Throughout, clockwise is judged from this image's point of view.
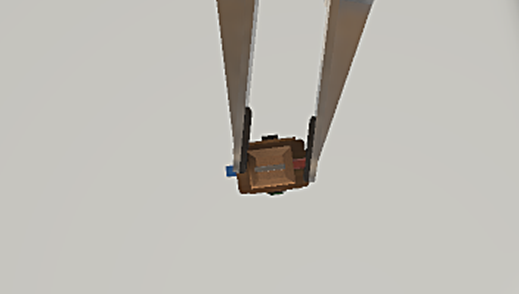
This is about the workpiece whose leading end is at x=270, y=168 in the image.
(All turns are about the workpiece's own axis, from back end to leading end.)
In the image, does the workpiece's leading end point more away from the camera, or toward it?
toward
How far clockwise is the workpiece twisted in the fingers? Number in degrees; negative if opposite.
-14
